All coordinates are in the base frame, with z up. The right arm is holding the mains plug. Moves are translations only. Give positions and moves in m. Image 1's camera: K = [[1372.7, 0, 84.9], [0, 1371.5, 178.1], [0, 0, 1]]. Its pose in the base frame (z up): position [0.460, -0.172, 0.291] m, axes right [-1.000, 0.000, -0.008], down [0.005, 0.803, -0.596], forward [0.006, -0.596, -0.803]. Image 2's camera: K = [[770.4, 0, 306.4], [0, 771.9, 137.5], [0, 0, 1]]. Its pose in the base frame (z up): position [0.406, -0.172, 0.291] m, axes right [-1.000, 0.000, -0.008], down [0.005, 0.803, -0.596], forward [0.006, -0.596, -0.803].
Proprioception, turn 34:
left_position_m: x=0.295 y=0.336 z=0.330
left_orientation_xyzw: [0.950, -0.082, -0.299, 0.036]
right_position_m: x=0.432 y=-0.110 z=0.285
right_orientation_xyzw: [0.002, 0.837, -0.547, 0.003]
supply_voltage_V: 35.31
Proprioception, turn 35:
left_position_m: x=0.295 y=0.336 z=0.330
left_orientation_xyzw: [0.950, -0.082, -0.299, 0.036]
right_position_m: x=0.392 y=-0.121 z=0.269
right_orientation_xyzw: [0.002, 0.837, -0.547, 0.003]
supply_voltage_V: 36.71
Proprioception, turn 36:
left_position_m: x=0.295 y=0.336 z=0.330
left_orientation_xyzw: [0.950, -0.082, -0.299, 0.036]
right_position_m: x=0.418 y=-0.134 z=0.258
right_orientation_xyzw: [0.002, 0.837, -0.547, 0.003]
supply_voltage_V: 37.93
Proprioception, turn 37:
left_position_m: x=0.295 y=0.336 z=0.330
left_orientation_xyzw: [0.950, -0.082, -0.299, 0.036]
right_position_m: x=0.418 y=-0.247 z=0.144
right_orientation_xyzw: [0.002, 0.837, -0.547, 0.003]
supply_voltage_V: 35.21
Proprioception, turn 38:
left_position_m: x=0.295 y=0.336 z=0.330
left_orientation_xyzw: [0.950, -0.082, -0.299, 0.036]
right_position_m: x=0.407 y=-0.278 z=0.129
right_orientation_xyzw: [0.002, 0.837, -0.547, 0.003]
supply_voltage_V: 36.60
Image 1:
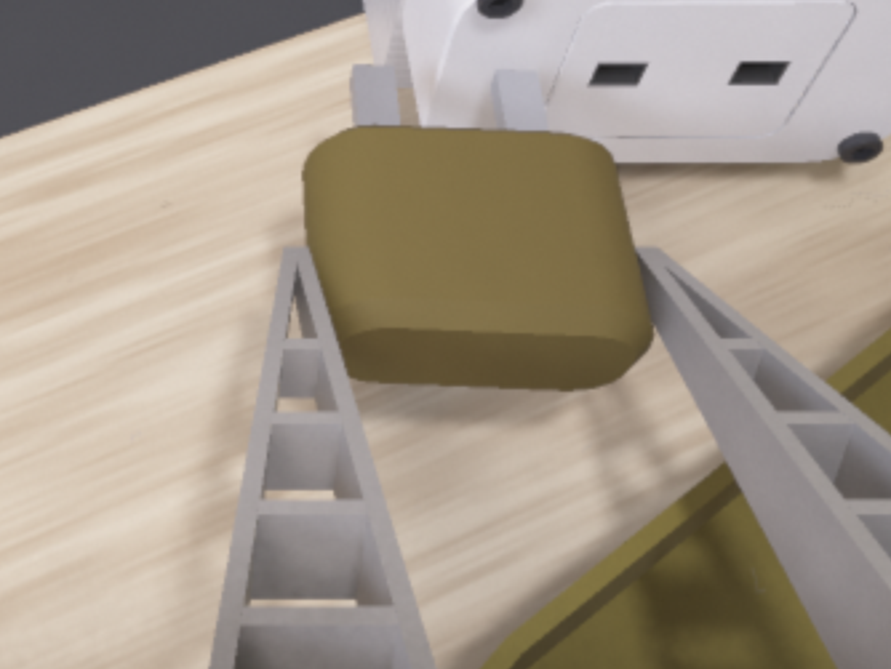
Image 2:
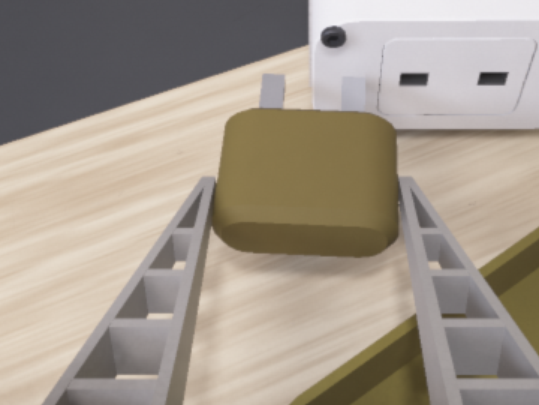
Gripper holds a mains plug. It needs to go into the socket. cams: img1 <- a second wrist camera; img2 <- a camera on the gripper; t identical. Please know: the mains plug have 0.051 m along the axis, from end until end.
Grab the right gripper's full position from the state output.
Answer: x=0.407 y=-0.278 z=0.129
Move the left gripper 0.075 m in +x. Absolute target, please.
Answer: x=0.370 y=0.336 z=0.330
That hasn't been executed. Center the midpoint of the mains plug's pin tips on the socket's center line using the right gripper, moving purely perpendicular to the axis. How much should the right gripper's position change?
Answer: x=-0.039 y=0.000 z=-0.001
